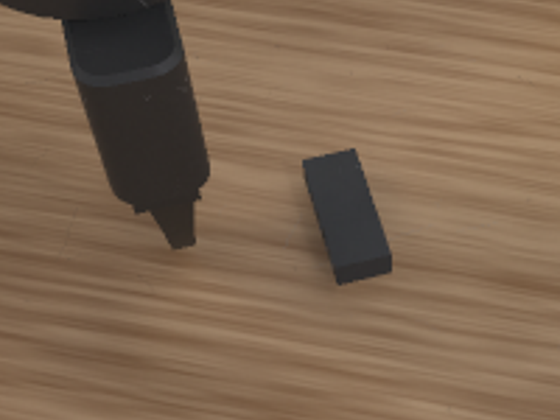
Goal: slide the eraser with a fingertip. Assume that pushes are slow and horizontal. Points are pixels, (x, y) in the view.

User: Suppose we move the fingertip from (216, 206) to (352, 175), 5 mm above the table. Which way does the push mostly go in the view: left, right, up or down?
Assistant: right

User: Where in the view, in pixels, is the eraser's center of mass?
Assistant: (346, 215)

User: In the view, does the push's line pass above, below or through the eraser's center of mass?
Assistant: Above it

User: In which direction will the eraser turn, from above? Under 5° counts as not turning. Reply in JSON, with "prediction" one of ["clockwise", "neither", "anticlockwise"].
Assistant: {"prediction": "clockwise"}
